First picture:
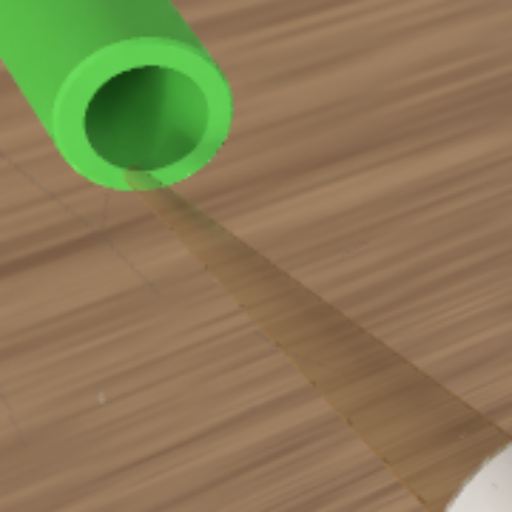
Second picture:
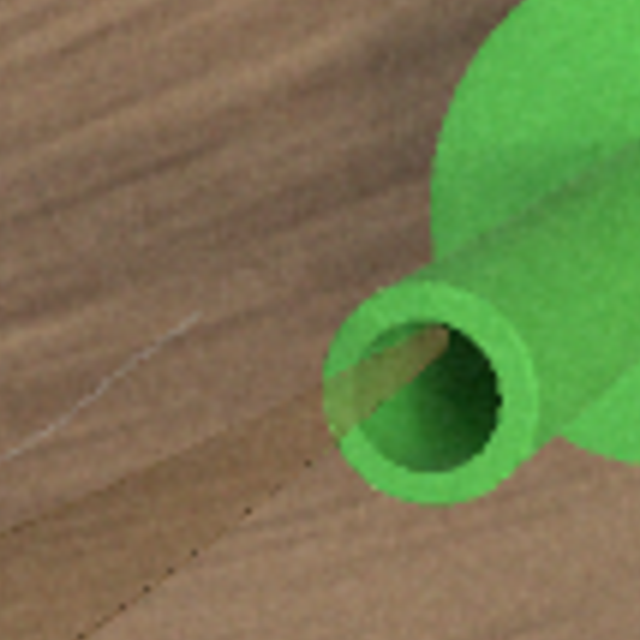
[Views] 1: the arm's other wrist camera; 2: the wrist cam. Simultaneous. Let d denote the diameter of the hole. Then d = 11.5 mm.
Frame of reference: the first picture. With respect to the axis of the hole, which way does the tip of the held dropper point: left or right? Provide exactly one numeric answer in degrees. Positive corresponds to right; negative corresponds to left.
-11
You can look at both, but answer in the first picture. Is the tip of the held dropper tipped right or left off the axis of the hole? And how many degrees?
left, 11 deg
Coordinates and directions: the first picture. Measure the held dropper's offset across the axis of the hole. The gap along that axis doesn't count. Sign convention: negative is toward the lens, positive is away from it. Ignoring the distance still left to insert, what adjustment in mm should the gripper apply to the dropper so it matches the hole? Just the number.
-3.3
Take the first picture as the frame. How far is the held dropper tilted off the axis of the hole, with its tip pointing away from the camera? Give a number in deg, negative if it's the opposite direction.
2
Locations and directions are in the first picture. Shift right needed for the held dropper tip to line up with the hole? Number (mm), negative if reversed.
4.0
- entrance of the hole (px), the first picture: x=148, y=120
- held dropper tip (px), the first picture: x=133, y=174
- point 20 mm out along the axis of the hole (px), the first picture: x=241, y=255
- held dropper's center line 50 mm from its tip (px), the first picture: x=472, y=476
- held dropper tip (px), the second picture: x=437, y=337
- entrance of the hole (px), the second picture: x=425, y=397
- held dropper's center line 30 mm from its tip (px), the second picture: x=151, y=523
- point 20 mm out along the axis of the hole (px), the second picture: x=286, y=489
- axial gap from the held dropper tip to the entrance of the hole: 1.5 mm
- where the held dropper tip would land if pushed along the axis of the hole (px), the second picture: x=446, y=331
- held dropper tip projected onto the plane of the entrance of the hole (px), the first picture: x=126, y=164
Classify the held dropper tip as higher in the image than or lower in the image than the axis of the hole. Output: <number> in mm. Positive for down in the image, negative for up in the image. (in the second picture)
-5.0
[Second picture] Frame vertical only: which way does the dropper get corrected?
Toward the bottom
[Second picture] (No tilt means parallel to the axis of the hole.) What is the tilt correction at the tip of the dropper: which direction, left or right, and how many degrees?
Left, 8°
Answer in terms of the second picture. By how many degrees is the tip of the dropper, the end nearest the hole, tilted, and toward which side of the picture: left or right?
8° to the right
